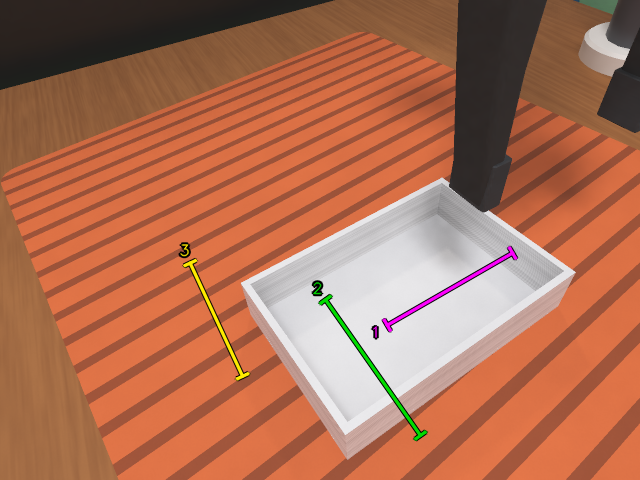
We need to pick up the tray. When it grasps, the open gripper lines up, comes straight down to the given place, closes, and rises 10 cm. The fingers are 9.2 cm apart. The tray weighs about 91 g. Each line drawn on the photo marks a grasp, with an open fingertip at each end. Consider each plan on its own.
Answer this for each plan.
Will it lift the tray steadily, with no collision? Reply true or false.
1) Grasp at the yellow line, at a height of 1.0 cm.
false
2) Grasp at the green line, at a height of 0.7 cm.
true
